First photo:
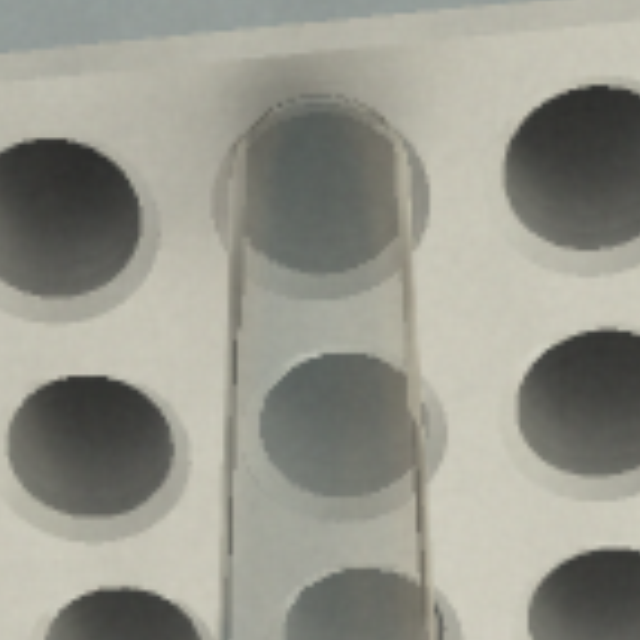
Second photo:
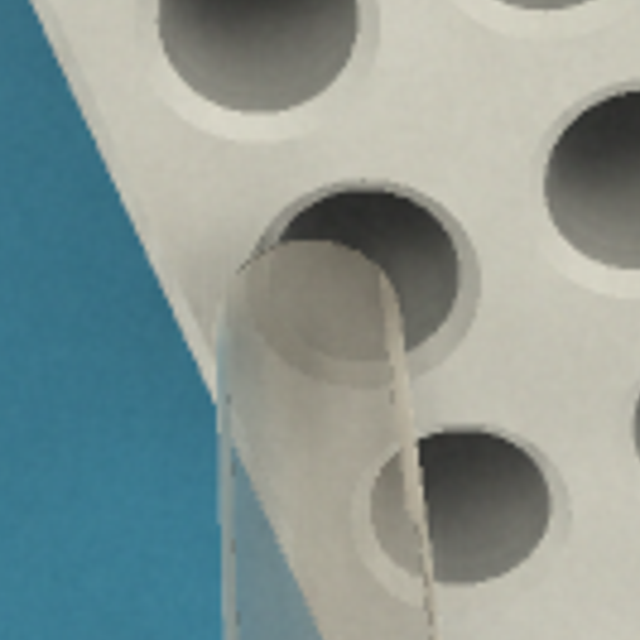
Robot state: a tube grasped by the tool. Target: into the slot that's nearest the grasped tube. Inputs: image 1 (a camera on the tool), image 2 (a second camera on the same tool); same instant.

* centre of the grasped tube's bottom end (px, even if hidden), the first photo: [320, 167]
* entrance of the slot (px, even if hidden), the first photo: [320, 203]
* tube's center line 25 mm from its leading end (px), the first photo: [322, 351]
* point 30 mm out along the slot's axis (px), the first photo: [323, 407]
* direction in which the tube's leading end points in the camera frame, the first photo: [0.03, -0.66, 0.75]
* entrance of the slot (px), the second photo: [364, 286]
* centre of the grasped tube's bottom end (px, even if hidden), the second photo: [307, 318]
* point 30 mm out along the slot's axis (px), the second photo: [364, 507]
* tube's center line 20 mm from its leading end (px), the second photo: [318, 458]
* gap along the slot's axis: 2.4 mm
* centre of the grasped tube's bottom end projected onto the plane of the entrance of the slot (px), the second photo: [307, 302]
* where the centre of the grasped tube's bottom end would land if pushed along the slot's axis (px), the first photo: [319, 153]
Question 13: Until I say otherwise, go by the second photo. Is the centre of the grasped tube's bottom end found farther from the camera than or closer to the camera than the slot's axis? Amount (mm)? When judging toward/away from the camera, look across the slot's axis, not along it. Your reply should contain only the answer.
1.3 mm farther
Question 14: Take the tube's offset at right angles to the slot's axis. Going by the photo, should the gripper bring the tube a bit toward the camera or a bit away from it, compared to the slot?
A bit toward the camera, 1.3 mm.
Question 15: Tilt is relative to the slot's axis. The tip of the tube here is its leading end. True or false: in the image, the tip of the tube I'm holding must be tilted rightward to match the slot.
True
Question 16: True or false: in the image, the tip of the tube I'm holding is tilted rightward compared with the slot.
False
